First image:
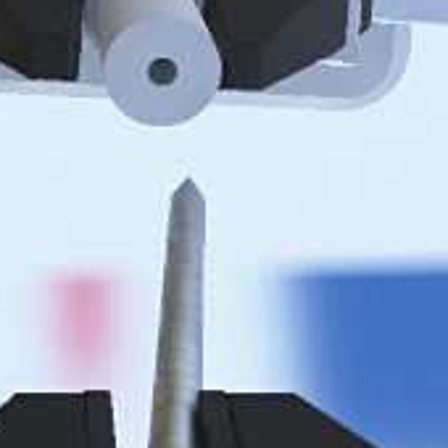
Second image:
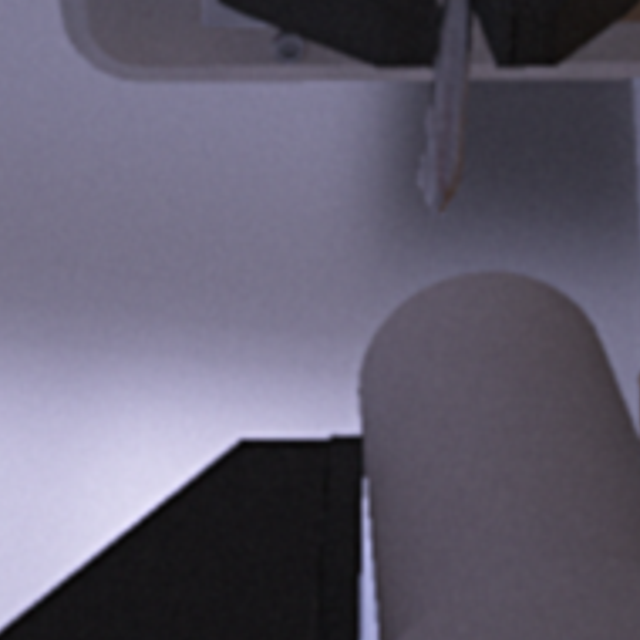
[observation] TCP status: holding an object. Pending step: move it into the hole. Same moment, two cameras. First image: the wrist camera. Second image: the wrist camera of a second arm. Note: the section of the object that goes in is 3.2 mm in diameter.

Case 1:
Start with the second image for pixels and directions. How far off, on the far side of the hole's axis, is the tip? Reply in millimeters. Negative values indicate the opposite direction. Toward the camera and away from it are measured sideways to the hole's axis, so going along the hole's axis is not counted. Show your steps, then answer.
The second image: tip at (436, 214), hole at (483, 385)
The first image: tip at (188, 179), hole at (162, 71)
Let g be the gap along the axis, d the offset away from the second image's camera, and s the offset to the right in the second image
s ≈ -0.5 mm
In the second image it looks 11.3 mm out along the axis: 0.61 g - 0.79 d = 11.3
In the first image it looks 10.1 mm out along the axis: 0.39 g + 0.79 d - 0.48 s = 10.1
Solving: g = 21.2 mm, d = 2.0 mm
Answer: +2.0

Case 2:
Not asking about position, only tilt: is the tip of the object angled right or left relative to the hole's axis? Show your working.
Tip at (436, 214)
30 mm back along its center line: (454, 40)
If it were straight, that would be at (400, 48)
The difference has a component of 55.0 px right
At about 10.69 px/mm, that's 55.0 / 10.69 = 5.1 mm
Its rear end leans asin(5.1 / 30) = 10° that way, so its tip points left
Answer: Left
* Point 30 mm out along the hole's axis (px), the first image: (204, 205)
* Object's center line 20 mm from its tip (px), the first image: (182, 299)
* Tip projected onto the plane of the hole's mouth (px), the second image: (482, 419)
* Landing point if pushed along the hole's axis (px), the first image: (162, 89)

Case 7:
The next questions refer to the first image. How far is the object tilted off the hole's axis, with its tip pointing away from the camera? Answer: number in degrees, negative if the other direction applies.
+5

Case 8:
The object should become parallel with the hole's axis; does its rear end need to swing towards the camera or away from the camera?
Away
